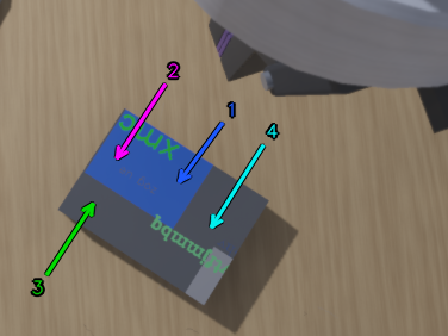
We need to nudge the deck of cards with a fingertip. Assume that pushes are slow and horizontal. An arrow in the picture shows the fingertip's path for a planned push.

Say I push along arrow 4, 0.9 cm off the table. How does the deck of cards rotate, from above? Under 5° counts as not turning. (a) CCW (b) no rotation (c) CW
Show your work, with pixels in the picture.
The push goes from (262, 146) to (212, 226).
In the picture, it goes mostly down.
The center of mass is at (162, 206).
The push's line passes right of the center of mass.
Pushing down, right of the center of mass, turns it clockwise.
Answer: c
